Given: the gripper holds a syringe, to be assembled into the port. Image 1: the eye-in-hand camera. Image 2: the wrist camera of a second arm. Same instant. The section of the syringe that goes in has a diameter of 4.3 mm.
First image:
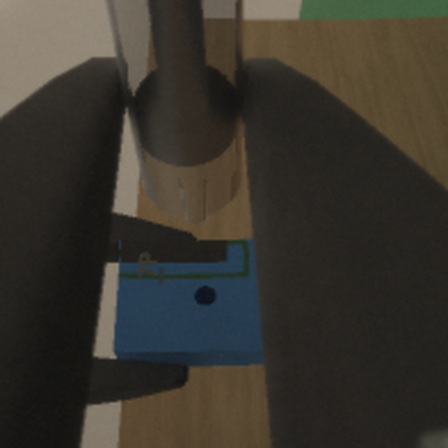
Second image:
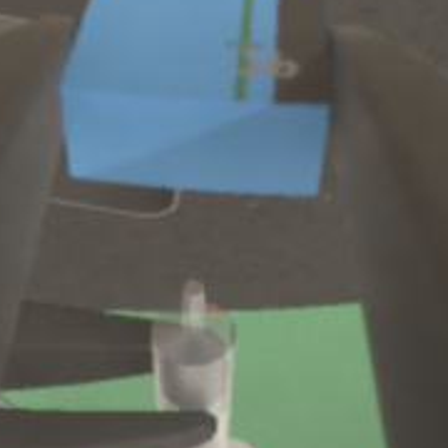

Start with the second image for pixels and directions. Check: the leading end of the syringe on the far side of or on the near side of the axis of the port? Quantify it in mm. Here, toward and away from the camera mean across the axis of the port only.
0.0 mm
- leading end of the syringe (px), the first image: (196, 215)
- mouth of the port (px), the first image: (205, 295)
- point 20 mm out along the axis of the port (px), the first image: (202, 268)
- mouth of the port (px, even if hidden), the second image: (206, 81)
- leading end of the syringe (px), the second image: (193, 288)
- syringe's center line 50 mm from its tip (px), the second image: (193, 401)
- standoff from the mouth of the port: 53.4 mm
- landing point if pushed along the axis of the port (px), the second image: (194, 81)
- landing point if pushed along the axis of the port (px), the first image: (204, 301)
